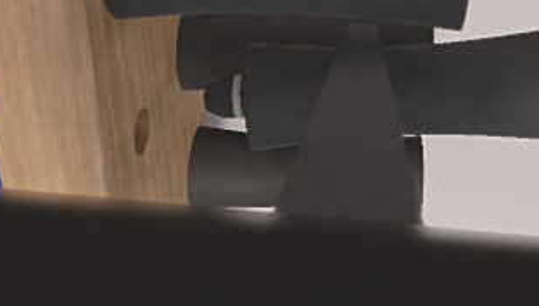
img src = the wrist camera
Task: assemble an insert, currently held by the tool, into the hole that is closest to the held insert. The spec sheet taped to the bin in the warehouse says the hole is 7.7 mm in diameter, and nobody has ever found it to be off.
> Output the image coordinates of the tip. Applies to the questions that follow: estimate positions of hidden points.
(206, 97)
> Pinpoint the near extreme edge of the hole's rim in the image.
(134, 131)
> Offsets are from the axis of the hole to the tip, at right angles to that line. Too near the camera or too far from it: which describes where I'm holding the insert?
Too far from it.
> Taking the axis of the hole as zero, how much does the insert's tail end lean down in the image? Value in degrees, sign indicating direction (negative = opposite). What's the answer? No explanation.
-5
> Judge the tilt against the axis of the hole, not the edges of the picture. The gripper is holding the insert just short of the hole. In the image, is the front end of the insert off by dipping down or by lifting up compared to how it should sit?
down
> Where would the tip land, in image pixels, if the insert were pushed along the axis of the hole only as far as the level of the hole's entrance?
(155, 95)
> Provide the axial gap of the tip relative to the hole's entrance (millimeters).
9.0 mm
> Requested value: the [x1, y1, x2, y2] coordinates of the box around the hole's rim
[133, 107, 149, 155]
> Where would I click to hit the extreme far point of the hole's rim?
(149, 130)
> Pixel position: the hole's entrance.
(142, 131)
